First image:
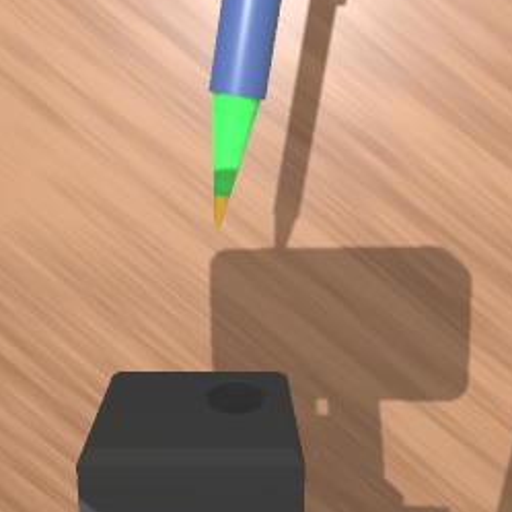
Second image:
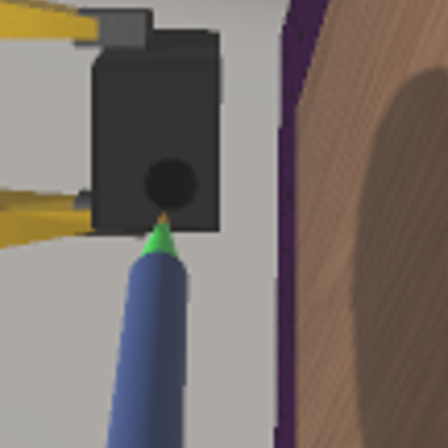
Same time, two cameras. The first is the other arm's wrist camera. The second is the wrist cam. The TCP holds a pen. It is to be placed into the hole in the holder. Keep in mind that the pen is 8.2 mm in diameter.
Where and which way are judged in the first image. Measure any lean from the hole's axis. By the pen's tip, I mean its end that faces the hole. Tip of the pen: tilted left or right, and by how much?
Left by 9°
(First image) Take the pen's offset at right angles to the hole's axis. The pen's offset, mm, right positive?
-2.8 mm
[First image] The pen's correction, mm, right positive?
2.8 mm
